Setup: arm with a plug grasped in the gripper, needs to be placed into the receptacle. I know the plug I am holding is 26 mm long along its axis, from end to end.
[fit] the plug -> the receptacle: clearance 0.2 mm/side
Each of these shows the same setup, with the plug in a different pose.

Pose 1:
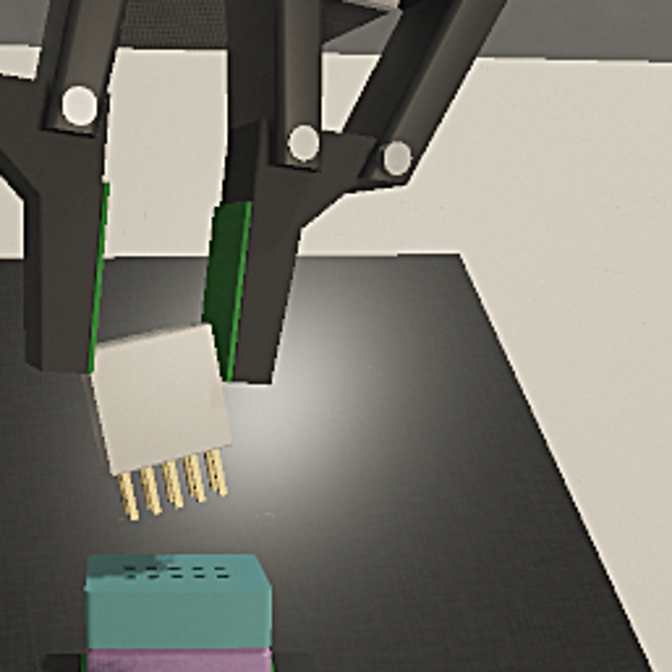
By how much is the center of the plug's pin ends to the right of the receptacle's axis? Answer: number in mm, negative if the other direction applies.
-0.1
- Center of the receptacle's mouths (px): [175, 572]
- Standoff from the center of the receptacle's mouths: 10.8 mm

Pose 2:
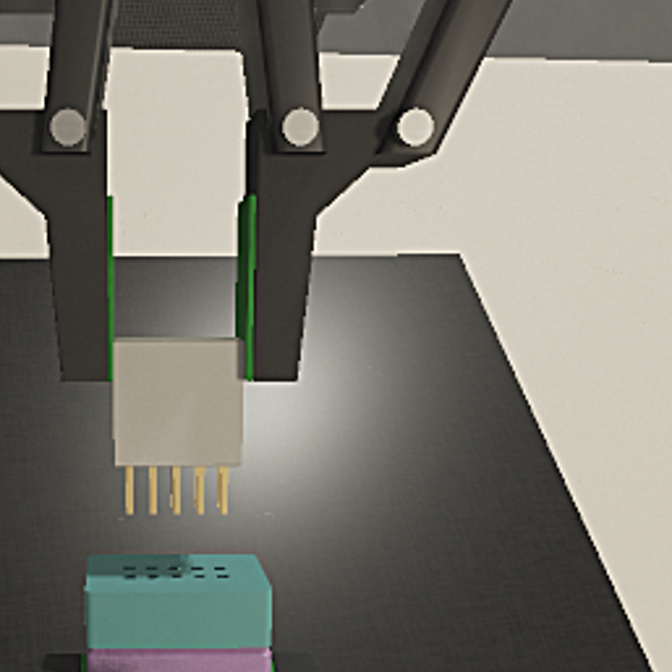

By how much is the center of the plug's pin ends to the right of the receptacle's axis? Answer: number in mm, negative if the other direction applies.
0.0
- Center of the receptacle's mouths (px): [175, 572]
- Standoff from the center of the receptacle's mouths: 9.9 mm

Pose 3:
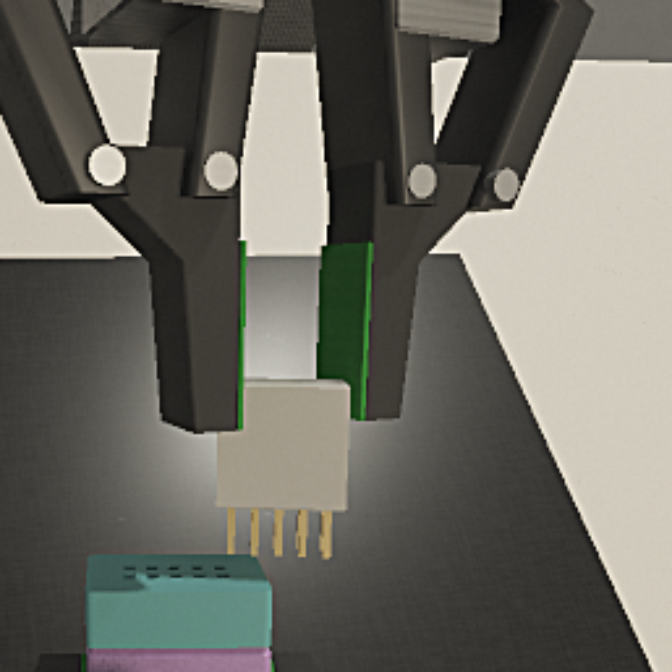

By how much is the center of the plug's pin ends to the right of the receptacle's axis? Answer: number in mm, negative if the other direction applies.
15.4
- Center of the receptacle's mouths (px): [175, 572]
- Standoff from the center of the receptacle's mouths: 3.6 mm

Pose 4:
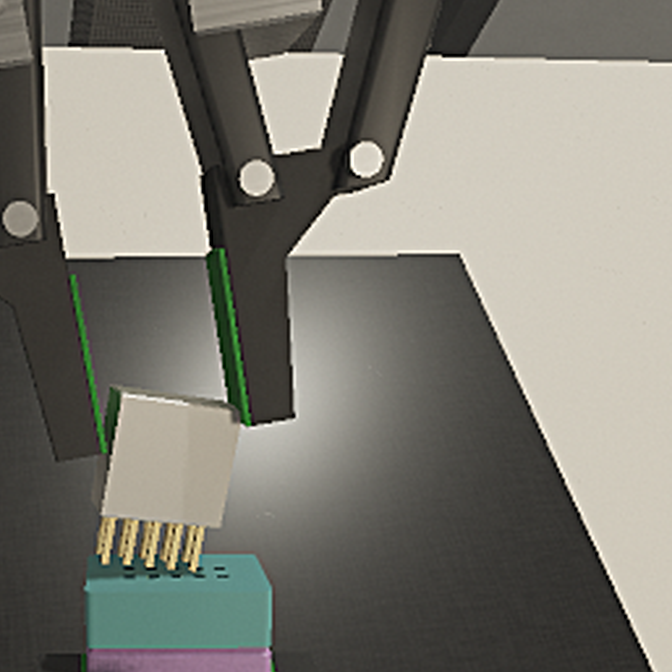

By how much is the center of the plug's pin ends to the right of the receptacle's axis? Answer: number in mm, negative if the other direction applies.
-4.6
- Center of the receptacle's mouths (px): [175, 572]
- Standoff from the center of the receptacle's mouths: 1.5 mm

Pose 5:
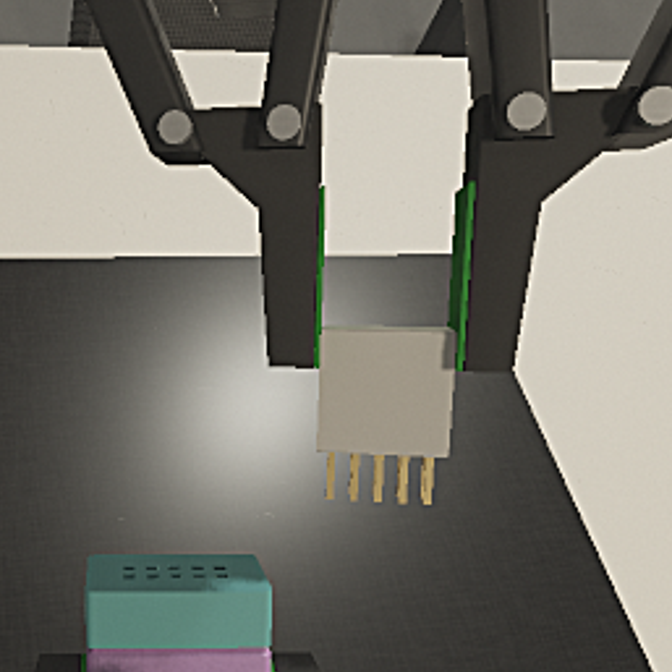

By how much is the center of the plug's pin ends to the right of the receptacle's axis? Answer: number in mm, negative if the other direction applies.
29.9
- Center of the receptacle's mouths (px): [175, 572]
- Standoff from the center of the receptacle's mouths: 11.3 mm

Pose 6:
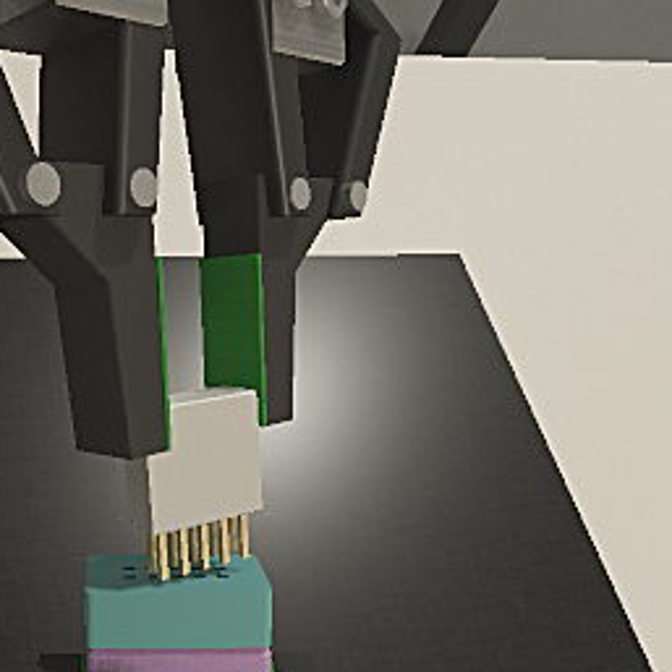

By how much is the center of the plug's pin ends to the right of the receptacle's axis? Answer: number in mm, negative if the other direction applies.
3.6
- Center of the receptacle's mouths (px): [175, 572]
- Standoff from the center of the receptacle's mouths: 1.6 mm
